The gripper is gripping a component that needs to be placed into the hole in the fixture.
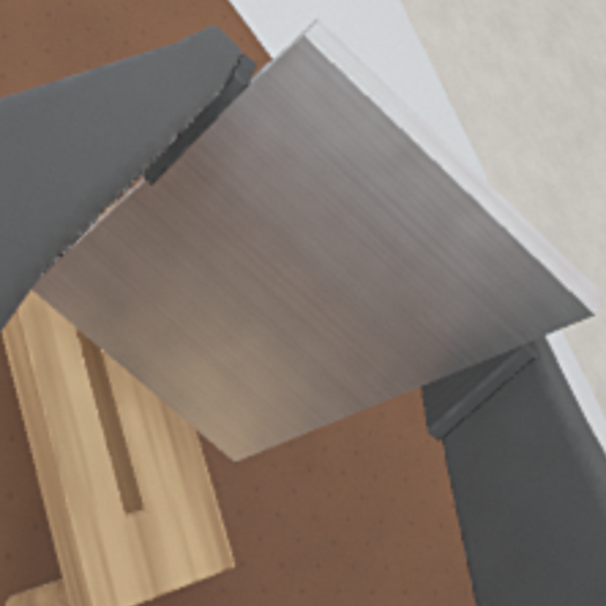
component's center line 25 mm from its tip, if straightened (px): x=221, y=325
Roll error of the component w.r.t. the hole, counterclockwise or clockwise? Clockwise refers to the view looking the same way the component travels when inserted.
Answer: counterclockwise
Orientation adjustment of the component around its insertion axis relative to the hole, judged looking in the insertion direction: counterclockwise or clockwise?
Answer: clockwise
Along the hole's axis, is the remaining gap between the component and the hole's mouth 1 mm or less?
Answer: no
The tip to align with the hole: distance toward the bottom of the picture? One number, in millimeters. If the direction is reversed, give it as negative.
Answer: -2.0
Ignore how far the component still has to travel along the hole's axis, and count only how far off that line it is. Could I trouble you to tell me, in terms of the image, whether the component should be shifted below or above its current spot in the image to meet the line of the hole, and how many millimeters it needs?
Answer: Above, 2.0 mm
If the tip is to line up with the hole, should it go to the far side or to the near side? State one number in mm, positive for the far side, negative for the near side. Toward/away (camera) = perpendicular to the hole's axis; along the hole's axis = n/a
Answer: -1.3
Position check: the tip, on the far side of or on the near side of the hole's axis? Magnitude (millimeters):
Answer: 1.3 mm to the far side
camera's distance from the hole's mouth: 20.6 cm
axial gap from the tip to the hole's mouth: 9.4 mm
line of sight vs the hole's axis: 36 degrees
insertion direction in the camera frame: [-0.65, 0.40, 0.64]
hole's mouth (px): x=101, y=377
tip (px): x=138, y=369
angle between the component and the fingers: 55 degrees
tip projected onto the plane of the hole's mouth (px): x=111, y=384
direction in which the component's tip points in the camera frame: [-0.55, 0.39, 0.74]
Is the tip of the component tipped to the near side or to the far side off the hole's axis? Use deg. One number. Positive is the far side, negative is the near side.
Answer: 8
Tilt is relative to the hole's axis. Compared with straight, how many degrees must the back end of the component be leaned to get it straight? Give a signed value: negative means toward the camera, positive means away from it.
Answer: +8°
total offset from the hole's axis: 2.4 mm
